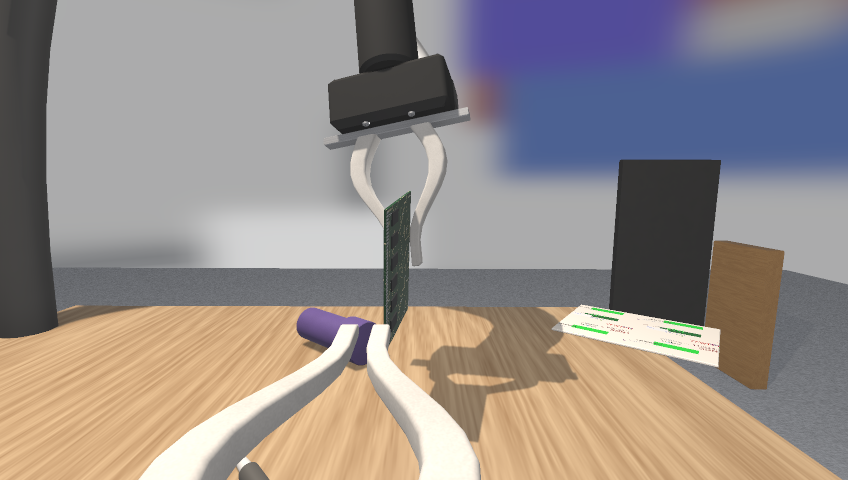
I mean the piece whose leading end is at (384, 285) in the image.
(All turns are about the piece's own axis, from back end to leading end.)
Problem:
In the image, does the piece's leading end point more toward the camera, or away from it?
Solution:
Toward
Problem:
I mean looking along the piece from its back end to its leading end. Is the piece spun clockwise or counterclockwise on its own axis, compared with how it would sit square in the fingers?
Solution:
Counterclockwise
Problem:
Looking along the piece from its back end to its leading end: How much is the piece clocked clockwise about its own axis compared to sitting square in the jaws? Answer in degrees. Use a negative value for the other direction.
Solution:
-14
